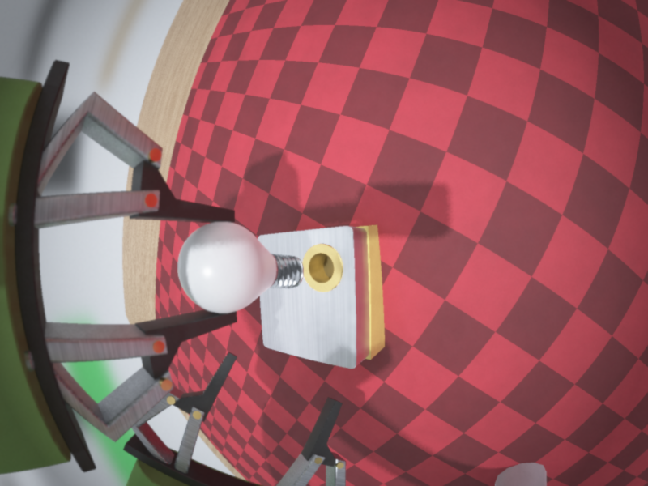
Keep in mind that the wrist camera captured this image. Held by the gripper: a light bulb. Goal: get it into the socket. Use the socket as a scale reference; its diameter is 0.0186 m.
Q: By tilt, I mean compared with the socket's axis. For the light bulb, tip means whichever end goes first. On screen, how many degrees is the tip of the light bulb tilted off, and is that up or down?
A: 8°, down
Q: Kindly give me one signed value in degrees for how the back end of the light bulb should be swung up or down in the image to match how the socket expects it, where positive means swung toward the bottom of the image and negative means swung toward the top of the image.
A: +8°
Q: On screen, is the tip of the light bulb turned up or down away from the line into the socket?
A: down
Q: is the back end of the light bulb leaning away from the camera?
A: yes
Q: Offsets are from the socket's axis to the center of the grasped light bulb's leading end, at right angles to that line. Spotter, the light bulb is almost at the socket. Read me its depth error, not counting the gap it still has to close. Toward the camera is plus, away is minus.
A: +3.1 mm
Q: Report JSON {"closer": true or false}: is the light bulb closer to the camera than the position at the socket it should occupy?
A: {"closer": true}
